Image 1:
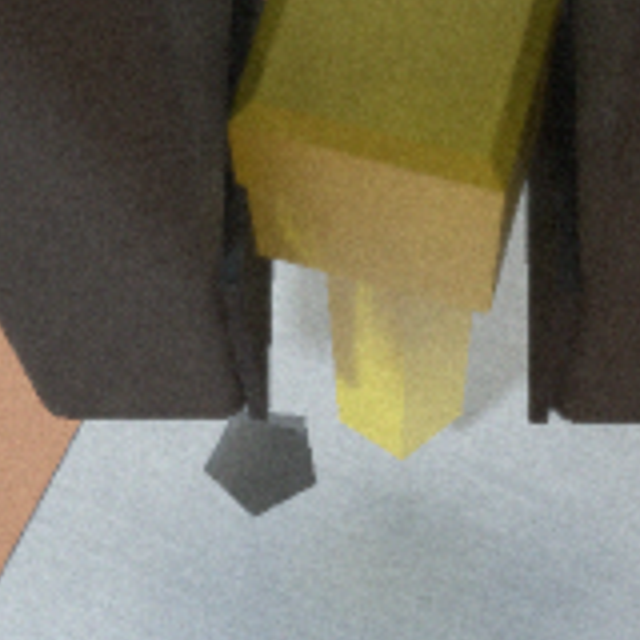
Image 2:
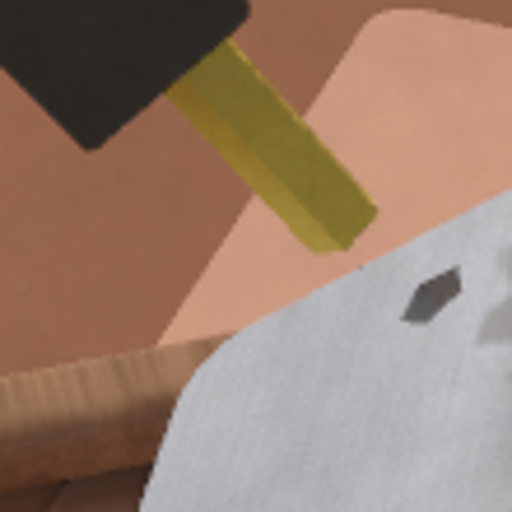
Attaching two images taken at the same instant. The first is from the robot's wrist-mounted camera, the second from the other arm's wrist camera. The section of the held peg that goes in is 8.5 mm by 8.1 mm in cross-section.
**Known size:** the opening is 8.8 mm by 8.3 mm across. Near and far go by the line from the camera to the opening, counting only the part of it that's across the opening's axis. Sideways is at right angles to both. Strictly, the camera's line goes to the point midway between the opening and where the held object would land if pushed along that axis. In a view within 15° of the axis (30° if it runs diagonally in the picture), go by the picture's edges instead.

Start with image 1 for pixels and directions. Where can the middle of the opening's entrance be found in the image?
(263, 458)
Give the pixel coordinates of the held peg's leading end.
(399, 399)
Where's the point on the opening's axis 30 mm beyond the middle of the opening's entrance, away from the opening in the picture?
(237, 340)
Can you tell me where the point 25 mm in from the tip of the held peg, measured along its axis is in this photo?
(400, 281)
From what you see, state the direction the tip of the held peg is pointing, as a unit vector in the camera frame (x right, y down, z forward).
[-0.01, 0.36, 0.93]
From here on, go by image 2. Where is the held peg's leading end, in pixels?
(348, 227)
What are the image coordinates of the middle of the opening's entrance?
(432, 297)
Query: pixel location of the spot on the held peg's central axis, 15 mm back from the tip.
(251, 121)
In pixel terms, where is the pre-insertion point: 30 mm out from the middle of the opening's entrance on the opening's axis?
(253, 98)
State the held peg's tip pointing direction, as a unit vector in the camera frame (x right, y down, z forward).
[0.60, 0.60, 0.54]
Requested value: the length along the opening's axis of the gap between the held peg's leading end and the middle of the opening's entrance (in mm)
17.0
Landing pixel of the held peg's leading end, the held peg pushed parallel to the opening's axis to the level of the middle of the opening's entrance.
(449, 339)
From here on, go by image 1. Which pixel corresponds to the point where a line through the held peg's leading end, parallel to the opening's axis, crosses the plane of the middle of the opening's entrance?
(398, 460)
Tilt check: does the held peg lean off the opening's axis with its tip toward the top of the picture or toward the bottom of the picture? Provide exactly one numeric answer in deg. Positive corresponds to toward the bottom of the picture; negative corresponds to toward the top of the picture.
0
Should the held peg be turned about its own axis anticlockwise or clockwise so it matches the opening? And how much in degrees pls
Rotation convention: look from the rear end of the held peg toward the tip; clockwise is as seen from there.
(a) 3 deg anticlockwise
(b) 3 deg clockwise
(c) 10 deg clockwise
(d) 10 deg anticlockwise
c
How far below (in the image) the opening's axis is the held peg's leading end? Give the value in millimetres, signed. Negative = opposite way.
0.1
